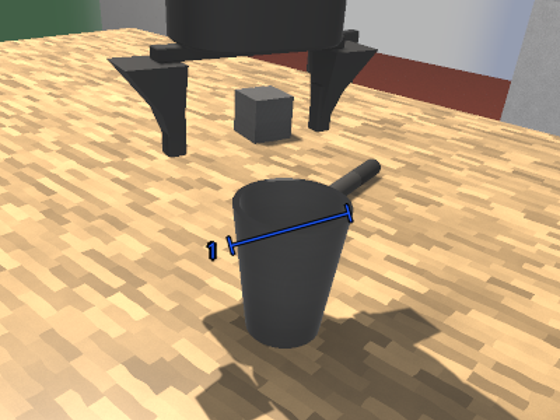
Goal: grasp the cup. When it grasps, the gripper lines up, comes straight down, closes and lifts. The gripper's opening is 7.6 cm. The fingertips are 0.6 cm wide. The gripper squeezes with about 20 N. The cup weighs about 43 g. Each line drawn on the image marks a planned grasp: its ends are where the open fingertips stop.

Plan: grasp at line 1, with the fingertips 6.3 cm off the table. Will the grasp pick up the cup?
Yes.
